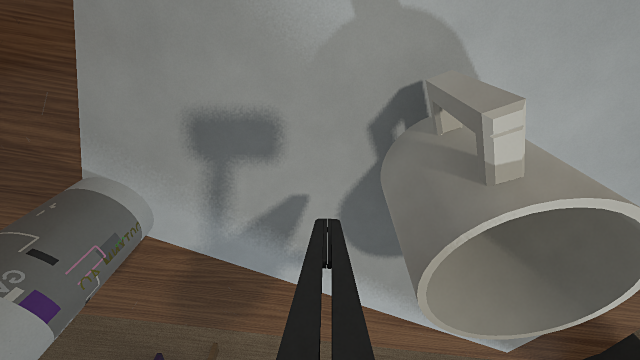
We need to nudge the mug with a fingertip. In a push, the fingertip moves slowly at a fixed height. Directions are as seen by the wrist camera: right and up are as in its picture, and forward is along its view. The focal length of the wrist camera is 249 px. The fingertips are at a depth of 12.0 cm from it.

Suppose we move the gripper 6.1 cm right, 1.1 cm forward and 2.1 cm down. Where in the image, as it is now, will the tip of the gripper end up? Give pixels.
[442, 259]

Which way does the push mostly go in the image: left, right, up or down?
right

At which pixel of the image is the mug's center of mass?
[466, 196]

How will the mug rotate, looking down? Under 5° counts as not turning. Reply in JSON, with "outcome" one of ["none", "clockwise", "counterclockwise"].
{"outcome": "counterclockwise"}

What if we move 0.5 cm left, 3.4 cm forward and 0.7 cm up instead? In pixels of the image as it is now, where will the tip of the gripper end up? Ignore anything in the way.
[317, 201]
